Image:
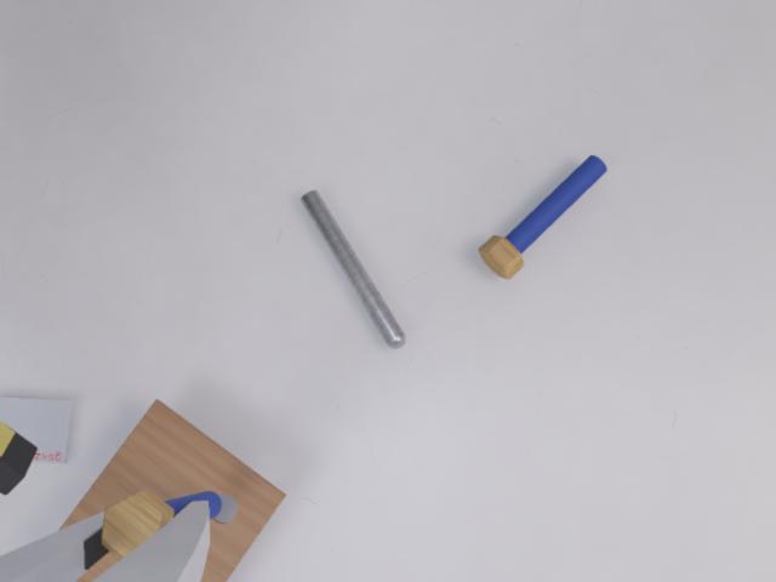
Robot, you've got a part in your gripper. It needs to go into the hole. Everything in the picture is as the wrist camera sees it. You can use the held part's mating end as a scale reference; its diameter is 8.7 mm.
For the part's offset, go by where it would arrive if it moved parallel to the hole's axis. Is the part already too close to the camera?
No
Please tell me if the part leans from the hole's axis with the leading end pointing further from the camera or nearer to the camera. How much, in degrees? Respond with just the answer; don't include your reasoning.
Nearer, 2 degrees
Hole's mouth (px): (223, 508)
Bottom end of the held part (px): (208, 505)
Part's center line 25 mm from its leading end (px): (178, 514)
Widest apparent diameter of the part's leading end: 29 px
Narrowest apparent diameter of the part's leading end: 27 px
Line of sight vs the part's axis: 19 degrees
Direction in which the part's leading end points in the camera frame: [0.08, 0.20, 0.98]
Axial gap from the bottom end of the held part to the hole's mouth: 12 mm
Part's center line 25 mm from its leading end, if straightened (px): (182, 513)
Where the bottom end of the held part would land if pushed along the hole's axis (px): (218, 501)
